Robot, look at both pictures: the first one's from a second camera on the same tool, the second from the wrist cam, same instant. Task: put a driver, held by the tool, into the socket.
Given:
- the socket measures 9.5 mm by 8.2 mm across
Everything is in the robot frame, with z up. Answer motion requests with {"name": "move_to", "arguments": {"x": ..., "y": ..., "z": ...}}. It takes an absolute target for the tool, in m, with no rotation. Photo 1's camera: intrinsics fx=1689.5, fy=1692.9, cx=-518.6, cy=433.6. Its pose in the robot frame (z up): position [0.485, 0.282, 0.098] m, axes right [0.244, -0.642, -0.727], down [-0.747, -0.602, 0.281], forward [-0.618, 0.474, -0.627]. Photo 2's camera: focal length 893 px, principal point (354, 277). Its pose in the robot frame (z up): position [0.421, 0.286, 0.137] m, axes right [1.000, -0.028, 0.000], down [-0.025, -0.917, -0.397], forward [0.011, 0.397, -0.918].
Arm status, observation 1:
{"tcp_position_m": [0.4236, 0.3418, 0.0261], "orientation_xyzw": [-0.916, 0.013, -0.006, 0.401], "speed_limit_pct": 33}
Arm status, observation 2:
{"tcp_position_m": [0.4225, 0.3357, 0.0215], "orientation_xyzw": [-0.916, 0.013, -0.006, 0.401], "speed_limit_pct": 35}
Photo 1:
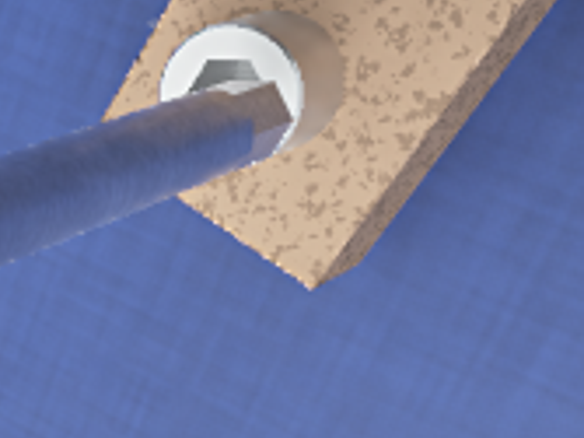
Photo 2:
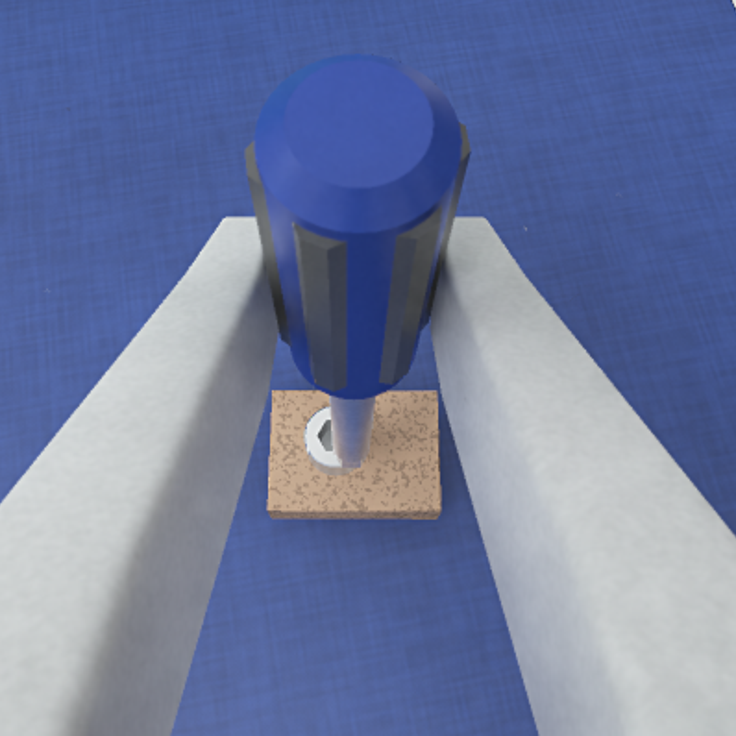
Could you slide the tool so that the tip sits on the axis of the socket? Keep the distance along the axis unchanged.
{"name": "move_to", "arguments": {"x": 0.4185, "y": 0.3428, "z": 0.0215}}

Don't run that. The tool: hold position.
{"name": "move_to", "arguments": {"x": 0.4225, "y": 0.3357, "z": 0.0215}}

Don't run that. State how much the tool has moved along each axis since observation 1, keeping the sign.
[-0.0011, -0.0061, -0.0046]

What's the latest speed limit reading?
35%
